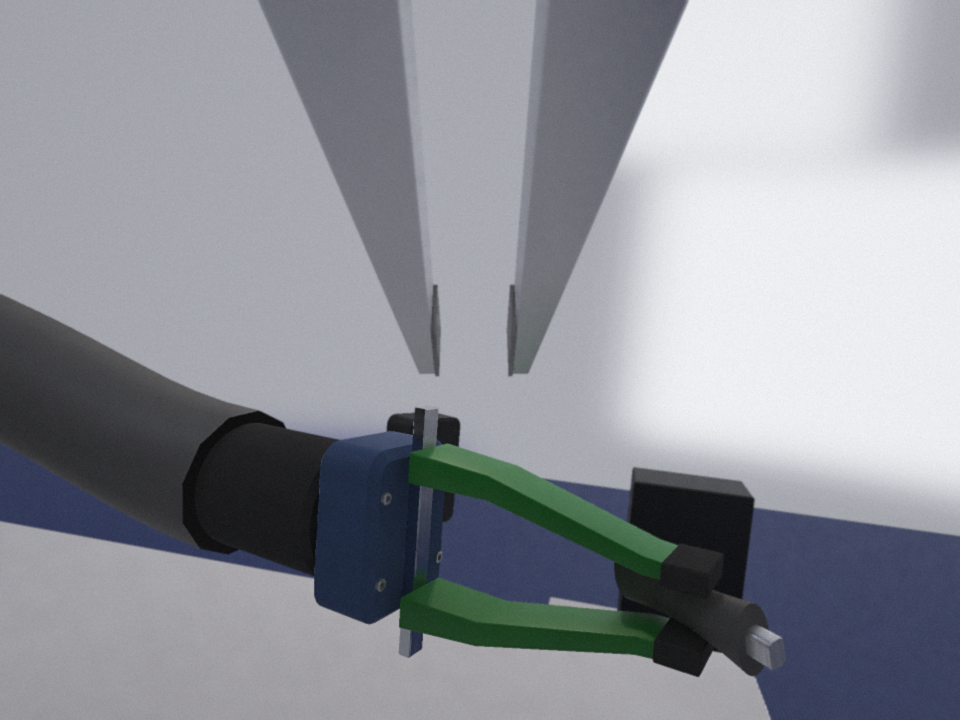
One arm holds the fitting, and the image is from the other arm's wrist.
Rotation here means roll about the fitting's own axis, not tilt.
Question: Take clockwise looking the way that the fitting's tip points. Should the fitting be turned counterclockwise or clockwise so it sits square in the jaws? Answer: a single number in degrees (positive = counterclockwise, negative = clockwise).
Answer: 17
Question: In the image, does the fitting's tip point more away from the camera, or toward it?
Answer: toward
